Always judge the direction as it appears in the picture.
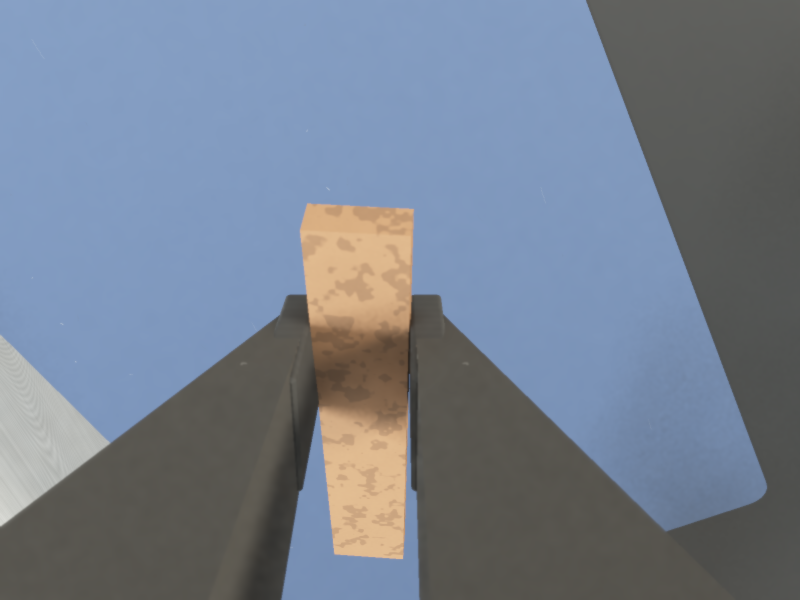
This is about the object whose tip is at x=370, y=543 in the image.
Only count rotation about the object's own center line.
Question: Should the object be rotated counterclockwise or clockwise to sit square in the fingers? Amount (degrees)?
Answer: 4° counterclockwise
